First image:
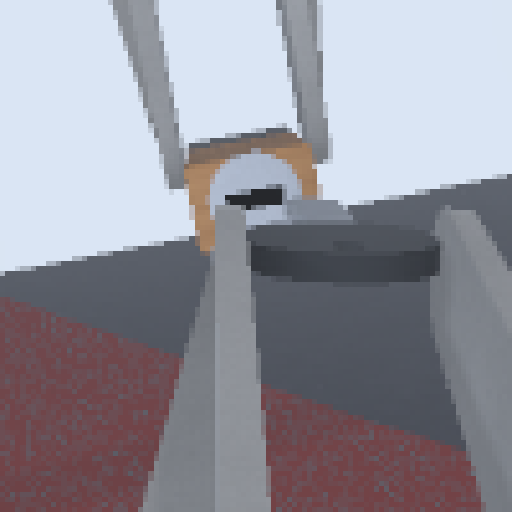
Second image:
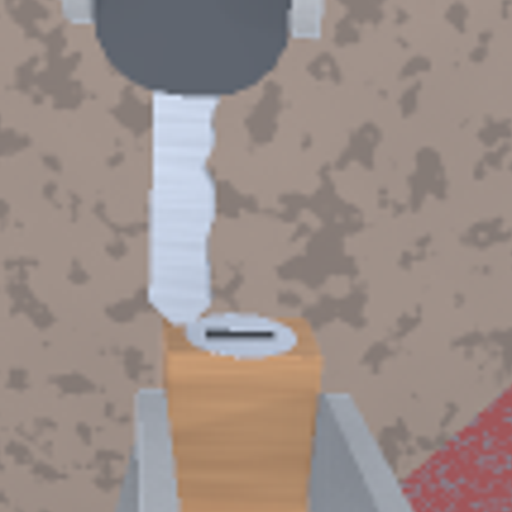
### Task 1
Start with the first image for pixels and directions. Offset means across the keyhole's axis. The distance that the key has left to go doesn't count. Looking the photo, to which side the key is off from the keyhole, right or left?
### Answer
Right
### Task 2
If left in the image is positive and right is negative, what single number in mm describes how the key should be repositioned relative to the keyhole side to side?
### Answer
+7.9 mm
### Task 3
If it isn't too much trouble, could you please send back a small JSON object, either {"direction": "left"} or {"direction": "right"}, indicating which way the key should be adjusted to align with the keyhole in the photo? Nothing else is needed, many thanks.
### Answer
{"direction": "left"}
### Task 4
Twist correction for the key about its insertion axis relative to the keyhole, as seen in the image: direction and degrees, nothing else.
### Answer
counterclockwise 12°
